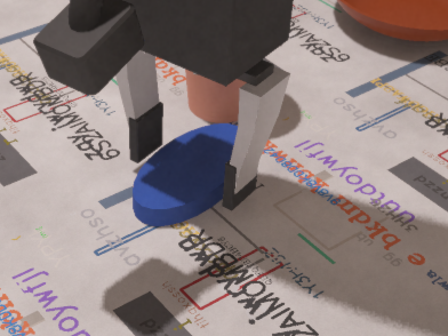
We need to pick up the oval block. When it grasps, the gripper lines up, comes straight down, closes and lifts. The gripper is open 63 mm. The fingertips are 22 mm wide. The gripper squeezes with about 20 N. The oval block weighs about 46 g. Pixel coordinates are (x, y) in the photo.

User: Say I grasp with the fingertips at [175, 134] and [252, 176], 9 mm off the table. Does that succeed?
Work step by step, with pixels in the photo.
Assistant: Way in: clear.
The fingers overlap it by 4 mm from their tips.
Width at the pads: 48 mm
Once gripped, the pads press on it about 5° from head-on.
Weight: about 46 g
Center of mass: [192, 172], 19 mm horizontally from the middle of where it's gripped
The pads can hold that.
Answer: Yes.
